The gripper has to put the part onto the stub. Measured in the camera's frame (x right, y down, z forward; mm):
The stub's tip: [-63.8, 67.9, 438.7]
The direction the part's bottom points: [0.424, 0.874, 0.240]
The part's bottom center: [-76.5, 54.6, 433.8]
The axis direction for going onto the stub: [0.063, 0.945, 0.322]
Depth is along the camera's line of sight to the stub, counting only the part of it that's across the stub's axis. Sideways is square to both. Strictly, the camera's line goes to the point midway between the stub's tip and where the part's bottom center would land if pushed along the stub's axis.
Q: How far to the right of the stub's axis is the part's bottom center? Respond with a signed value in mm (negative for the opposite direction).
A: -12
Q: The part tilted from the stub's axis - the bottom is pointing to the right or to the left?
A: right
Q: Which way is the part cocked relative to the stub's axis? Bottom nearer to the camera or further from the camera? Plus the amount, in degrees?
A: nearer, 8°
